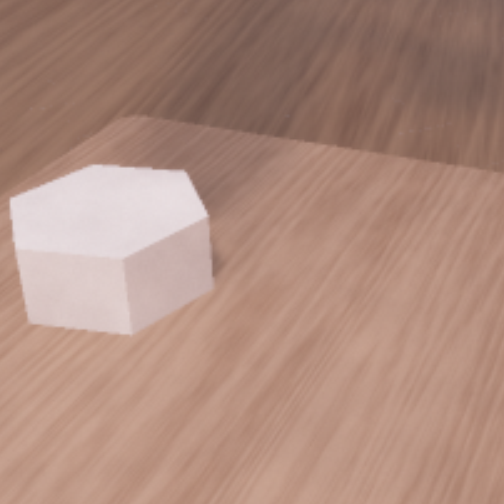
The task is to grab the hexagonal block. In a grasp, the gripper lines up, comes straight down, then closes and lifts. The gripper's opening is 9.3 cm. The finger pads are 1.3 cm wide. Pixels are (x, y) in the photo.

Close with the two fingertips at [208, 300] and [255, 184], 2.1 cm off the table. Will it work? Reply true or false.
false
